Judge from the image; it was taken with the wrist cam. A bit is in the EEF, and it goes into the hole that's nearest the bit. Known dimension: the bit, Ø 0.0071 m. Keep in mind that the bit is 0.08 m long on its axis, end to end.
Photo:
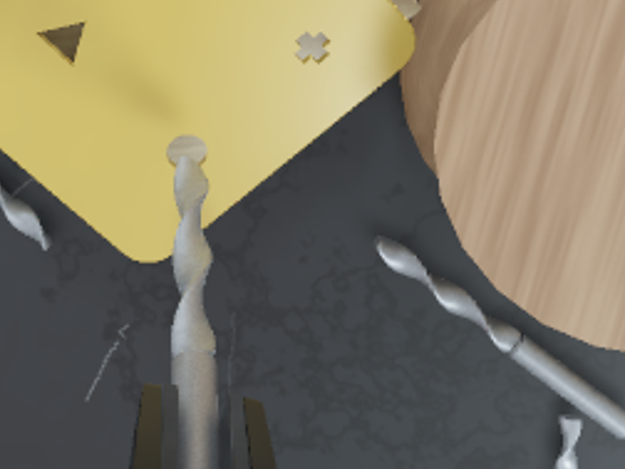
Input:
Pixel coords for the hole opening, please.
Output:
(187, 152)
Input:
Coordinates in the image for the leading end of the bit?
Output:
(191, 167)
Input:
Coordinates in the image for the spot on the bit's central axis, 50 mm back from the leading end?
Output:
(193, 394)
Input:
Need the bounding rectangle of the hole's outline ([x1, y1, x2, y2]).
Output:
[166, 134, 207, 170]
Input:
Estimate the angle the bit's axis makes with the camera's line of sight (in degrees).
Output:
42 degrees
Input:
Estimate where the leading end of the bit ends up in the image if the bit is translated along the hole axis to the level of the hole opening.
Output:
(189, 139)
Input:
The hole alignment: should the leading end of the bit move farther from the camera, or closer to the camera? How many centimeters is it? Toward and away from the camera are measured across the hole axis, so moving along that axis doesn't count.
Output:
farther, 0.3 cm
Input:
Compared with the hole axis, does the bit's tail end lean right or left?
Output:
left
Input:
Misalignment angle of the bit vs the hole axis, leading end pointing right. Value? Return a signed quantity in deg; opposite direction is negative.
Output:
+3
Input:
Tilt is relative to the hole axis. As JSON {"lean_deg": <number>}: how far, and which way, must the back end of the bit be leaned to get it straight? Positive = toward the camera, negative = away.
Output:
{"lean_deg": 10}
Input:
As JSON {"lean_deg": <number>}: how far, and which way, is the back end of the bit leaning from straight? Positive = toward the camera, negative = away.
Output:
{"lean_deg": -10}
